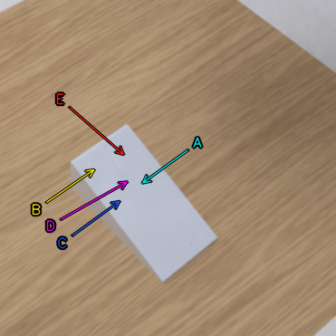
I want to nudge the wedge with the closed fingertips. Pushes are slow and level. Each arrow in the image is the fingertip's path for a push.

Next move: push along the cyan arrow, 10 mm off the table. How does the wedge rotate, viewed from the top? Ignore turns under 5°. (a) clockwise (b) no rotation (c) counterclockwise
b

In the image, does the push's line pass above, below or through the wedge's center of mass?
Through it

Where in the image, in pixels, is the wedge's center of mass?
(130, 192)

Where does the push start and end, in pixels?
From (187, 150) to (142, 182)
